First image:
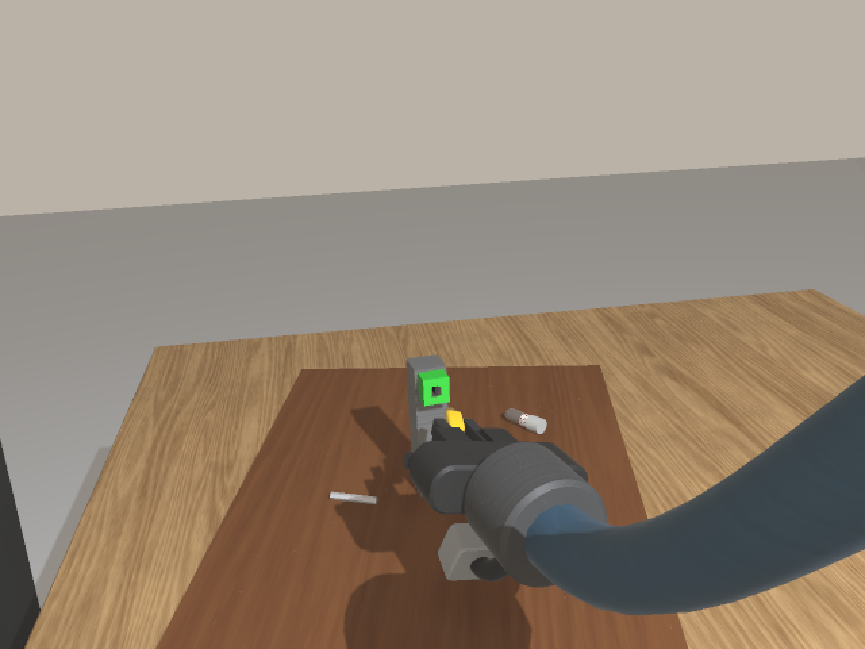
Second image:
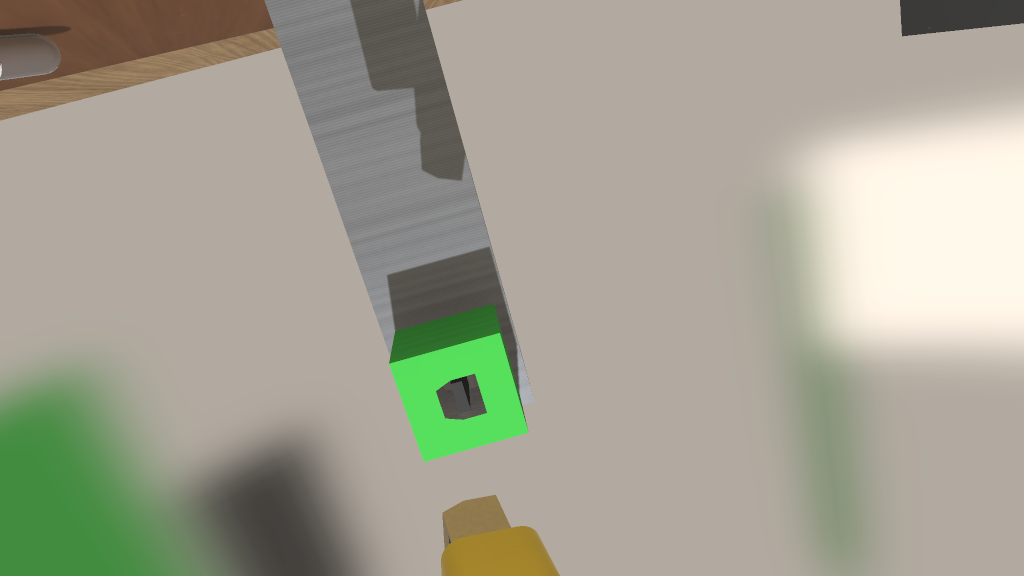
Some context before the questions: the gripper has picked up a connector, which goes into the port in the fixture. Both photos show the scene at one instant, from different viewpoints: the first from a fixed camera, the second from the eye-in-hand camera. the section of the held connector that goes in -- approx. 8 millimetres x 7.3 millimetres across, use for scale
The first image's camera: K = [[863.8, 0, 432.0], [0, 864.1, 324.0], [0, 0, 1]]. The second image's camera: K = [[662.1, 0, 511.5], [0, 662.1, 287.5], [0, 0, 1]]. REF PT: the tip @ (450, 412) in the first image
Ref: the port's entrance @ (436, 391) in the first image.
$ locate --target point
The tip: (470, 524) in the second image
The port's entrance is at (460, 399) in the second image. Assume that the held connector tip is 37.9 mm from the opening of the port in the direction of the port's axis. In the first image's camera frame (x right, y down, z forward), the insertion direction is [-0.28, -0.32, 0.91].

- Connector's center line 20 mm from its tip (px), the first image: (453, 424)
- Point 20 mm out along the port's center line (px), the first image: (444, 401)
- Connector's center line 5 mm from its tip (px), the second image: (478, 547)
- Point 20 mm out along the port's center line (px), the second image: (463, 458)
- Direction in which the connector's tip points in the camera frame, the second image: [-0.27, -0.24, 0.93]
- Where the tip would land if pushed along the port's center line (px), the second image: (462, 393)
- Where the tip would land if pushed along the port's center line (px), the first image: (435, 392)
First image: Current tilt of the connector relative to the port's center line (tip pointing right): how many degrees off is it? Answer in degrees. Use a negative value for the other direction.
10.8
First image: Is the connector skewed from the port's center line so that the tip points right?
Yes
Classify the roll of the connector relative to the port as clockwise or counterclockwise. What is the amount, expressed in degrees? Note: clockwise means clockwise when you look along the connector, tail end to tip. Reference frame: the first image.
Clockwise, 13.5 degrees
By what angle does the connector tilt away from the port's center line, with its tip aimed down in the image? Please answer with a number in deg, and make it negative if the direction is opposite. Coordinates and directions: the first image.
-1.1
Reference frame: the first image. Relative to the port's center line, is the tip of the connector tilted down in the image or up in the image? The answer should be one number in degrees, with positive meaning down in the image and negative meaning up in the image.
-1.1
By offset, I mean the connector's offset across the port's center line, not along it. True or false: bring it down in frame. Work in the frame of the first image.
False
